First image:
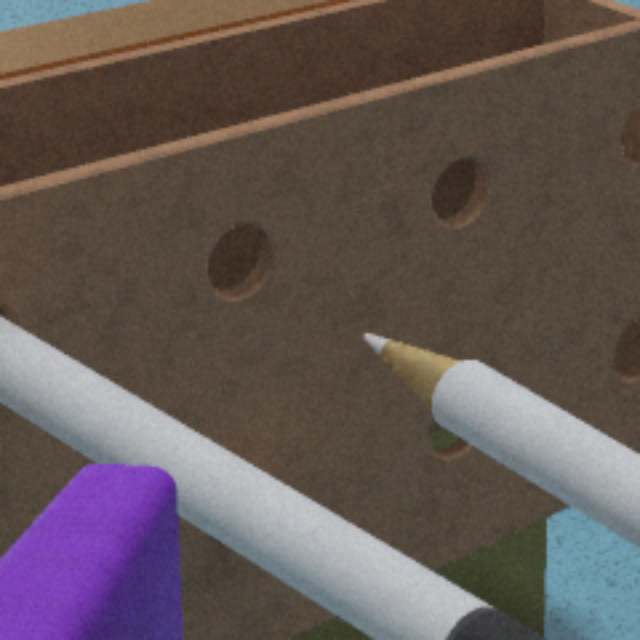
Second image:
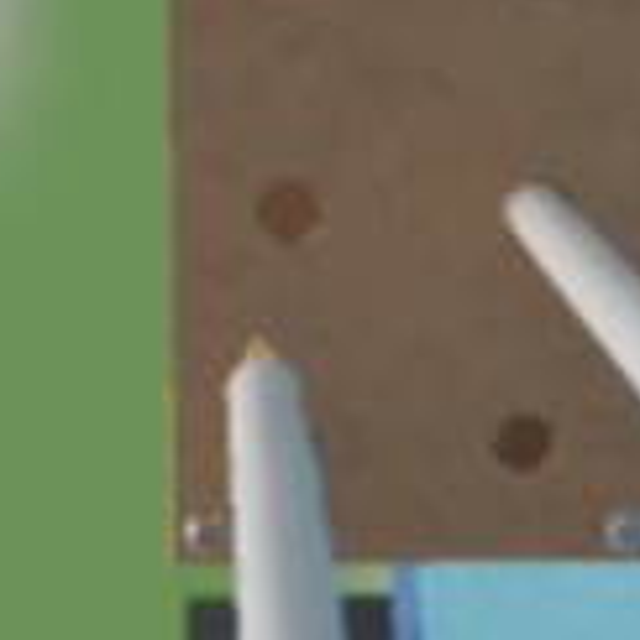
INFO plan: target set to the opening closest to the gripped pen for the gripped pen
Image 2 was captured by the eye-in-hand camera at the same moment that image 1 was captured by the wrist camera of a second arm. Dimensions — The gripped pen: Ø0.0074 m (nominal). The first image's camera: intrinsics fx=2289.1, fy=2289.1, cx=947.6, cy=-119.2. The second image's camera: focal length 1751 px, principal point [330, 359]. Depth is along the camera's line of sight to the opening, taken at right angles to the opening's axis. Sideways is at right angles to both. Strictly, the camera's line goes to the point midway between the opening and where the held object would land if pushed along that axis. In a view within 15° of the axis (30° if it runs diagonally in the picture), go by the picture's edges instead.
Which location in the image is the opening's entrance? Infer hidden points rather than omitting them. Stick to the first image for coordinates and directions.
[242, 261]
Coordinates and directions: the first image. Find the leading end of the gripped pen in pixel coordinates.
[366, 336]
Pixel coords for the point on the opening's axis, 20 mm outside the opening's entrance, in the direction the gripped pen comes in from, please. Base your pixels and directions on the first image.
[344, 312]
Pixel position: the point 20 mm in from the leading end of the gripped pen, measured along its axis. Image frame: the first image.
[478, 403]
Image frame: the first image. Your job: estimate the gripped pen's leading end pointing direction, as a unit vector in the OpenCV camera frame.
[-0.74, -0.22, 0.64]
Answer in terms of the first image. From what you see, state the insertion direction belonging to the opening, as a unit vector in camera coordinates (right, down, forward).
[-0.78, -0.20, 0.60]
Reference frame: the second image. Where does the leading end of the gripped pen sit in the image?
[258, 340]
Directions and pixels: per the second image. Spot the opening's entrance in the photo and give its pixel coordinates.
[289, 212]
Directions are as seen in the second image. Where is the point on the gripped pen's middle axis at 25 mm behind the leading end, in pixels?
[266, 416]
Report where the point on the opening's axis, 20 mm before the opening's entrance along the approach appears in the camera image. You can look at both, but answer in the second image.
[295, 244]
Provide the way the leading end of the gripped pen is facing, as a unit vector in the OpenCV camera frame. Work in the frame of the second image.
[-0.07, -0.33, 0.94]
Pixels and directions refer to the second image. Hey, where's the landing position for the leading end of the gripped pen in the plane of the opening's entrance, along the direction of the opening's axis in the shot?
[253, 272]
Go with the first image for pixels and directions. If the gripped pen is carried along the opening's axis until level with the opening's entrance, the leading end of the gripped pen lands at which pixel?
[180, 242]
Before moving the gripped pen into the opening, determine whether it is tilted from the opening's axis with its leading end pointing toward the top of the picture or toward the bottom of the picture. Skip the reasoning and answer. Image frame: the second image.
Up
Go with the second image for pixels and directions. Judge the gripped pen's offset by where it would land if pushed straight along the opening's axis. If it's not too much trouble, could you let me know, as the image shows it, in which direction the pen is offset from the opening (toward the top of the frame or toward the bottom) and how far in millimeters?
Toward the bottom of the frame, 8.3 mm
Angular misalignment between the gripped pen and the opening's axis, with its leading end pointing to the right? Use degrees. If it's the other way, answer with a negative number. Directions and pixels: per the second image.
-1
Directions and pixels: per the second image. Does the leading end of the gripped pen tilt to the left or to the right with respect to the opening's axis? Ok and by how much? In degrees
1° left
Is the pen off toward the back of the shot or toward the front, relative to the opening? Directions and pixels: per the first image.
Toward the front
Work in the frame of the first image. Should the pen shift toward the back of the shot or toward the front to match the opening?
Toward the back
